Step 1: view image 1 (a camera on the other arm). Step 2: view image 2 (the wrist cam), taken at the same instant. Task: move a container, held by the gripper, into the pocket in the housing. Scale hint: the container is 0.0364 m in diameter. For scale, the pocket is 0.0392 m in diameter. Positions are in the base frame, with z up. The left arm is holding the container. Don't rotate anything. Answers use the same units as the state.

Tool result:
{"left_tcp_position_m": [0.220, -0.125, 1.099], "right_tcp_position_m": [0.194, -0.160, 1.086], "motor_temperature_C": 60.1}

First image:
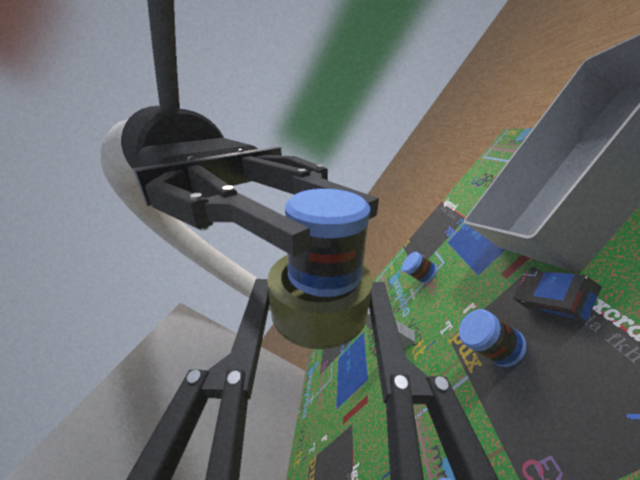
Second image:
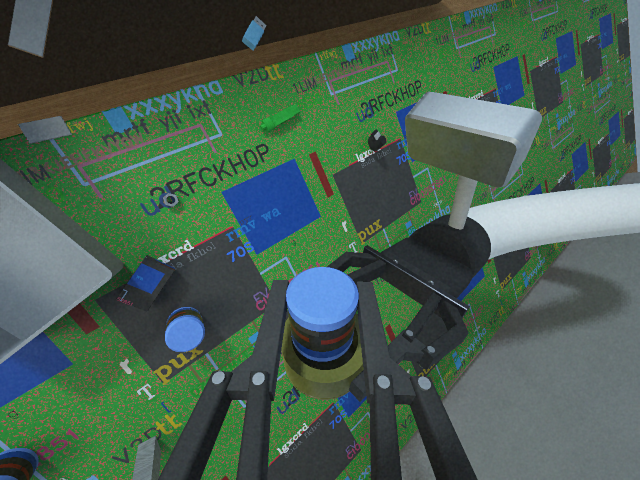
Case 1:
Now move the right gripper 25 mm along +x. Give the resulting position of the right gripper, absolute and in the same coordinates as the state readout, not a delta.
[0.219, -0.160, 1.086]
